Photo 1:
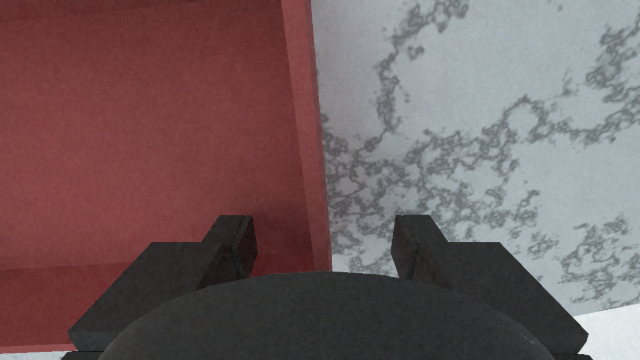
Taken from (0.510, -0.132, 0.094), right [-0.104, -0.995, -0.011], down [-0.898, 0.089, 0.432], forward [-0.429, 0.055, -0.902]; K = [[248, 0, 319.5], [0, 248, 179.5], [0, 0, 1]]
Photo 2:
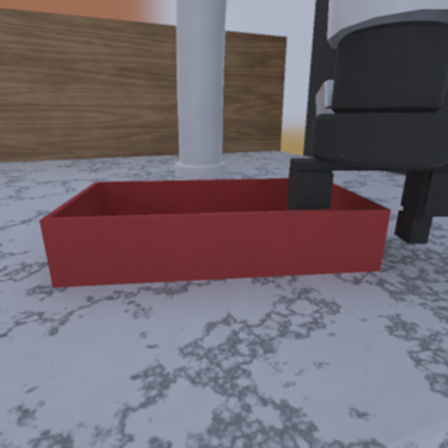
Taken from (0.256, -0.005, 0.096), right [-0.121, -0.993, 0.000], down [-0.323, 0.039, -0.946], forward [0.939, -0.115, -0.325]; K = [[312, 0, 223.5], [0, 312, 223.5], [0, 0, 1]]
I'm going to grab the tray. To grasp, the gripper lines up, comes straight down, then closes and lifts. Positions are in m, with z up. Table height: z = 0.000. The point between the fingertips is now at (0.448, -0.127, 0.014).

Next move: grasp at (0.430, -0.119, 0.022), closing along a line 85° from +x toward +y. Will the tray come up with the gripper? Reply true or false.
false
